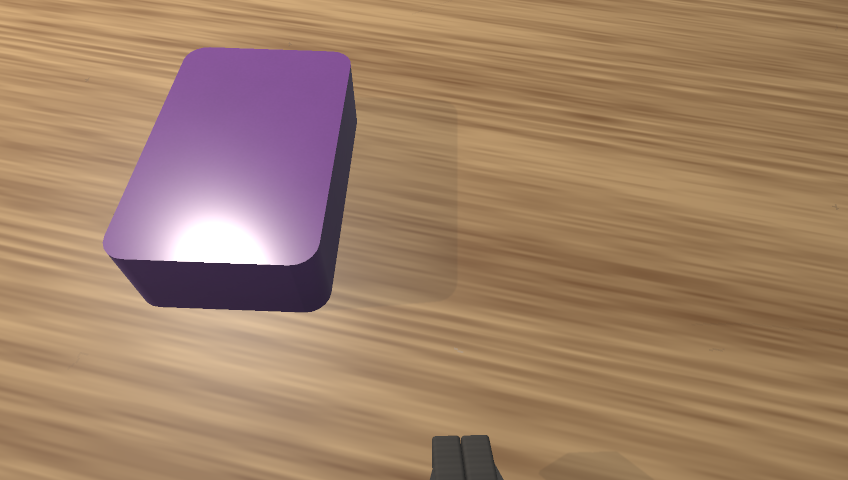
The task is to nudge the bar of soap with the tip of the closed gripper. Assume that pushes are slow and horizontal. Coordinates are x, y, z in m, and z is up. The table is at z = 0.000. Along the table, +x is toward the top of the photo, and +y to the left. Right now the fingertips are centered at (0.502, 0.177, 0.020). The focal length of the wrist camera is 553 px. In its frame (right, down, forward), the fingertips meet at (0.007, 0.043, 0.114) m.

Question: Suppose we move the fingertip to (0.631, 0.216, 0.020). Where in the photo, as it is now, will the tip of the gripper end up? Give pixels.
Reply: (330, 54)

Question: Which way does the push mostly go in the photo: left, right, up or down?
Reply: up

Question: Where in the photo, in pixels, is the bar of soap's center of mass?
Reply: (253, 168)

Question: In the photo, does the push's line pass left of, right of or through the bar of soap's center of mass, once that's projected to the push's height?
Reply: Right of it

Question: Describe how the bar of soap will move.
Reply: It slides, and turns counterclockwise by about 15° (seen from above).

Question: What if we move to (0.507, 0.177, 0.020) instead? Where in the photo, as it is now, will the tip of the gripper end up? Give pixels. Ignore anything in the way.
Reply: (459, 421)

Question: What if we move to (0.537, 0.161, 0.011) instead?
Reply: (514, 315)

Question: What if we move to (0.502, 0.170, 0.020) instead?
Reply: (490, 448)

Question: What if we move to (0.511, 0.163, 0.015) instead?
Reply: (519, 409)

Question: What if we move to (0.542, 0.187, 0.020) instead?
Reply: (411, 281)
